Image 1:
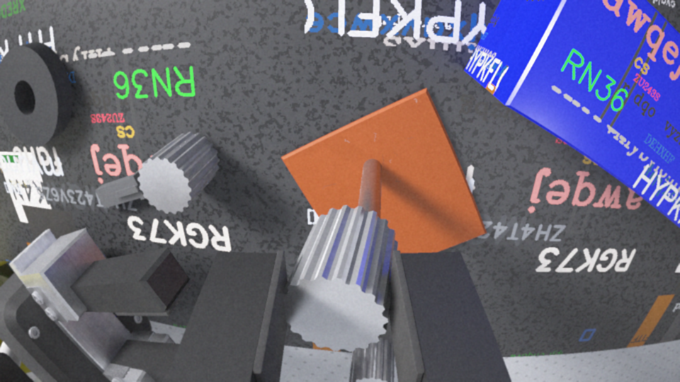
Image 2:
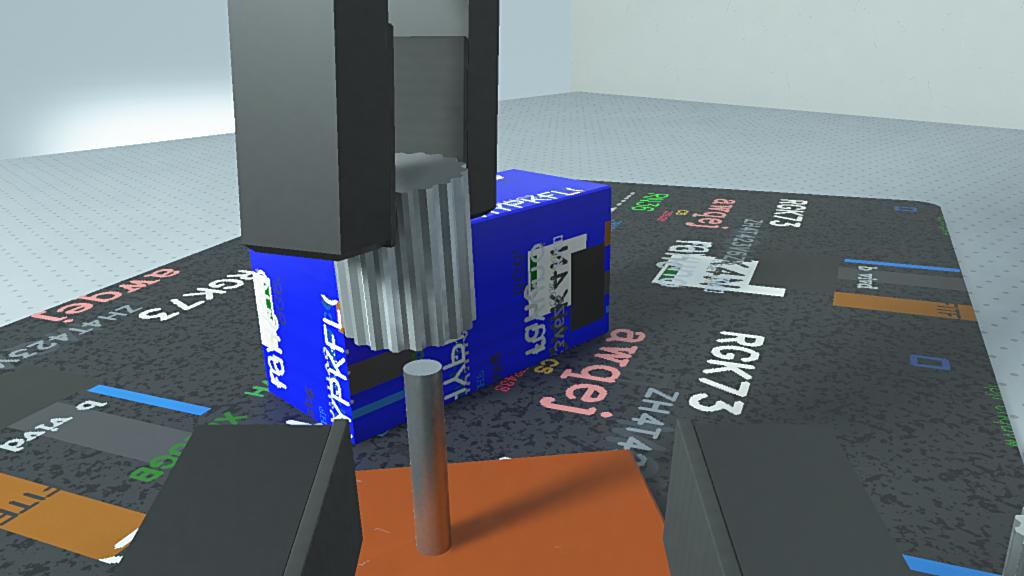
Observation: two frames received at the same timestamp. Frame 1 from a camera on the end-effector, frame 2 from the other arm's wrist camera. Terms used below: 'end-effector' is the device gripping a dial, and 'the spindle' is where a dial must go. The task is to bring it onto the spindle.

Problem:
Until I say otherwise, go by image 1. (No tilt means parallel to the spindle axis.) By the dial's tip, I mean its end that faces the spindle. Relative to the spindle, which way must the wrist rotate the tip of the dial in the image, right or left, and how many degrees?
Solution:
Left, 5.0 degrees

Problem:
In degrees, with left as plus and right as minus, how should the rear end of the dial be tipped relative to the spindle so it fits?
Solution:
-5.0°

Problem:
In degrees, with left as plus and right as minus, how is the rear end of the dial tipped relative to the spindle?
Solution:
+5.0°

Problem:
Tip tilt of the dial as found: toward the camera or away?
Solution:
As found, the tip is tilted 1.7° toward the camera.

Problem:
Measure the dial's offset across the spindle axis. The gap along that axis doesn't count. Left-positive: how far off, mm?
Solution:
3 mm
